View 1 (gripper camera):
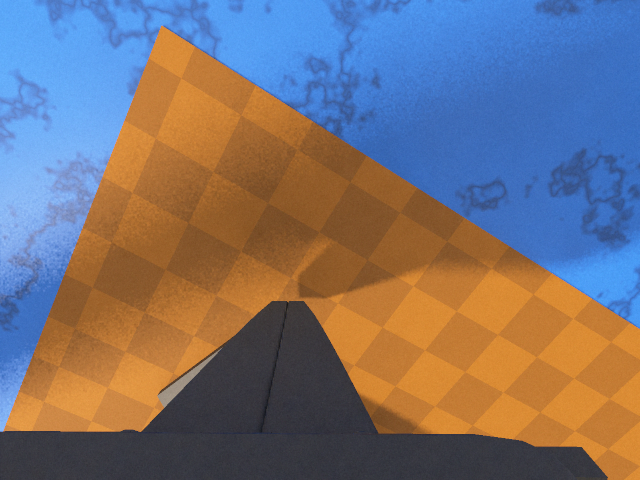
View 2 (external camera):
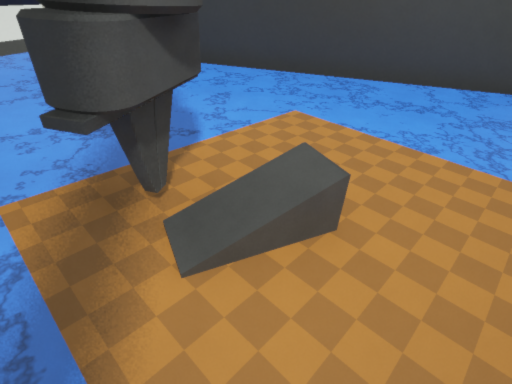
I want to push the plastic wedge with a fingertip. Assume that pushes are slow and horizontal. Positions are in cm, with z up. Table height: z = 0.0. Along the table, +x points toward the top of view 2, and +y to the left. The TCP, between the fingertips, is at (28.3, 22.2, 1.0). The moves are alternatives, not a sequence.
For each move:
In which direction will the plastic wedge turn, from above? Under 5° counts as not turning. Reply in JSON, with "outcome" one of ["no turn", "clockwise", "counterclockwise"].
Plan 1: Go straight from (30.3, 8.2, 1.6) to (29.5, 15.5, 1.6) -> {"outcome": "counterclockwise"}
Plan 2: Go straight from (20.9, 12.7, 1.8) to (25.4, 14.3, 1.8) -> {"outcome": "no turn"}
